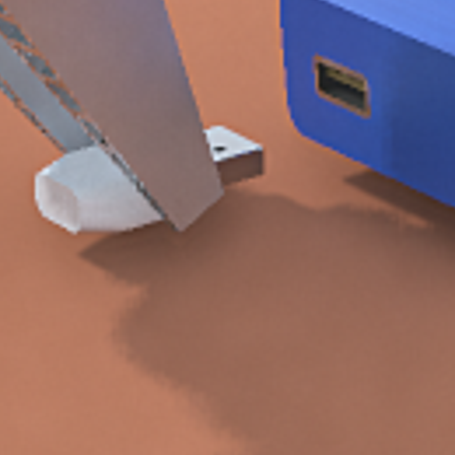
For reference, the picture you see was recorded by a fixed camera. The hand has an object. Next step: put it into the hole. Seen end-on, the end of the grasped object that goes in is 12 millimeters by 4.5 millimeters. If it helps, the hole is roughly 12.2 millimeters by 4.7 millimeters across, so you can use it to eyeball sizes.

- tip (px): (242, 149)
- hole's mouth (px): (341, 86)
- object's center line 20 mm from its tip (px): (128, 182)
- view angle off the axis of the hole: 59°
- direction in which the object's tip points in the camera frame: [0.82, -0.26, 0.50]
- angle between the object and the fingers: 62°
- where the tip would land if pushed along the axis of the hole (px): (304, 130)
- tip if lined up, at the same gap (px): (279, 106)
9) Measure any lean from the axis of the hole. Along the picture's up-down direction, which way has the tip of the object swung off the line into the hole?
Downward
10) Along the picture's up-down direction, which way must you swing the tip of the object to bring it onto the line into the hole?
Upward
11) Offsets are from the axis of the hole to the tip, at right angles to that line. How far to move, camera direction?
14.3 mm toward the camera.
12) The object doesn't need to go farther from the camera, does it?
No, it doesn't.
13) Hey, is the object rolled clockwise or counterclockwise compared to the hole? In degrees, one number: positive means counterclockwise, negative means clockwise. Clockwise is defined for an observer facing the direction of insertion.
0
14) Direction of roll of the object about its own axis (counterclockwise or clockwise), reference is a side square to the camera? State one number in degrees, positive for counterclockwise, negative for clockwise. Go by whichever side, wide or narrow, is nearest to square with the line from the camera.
-24
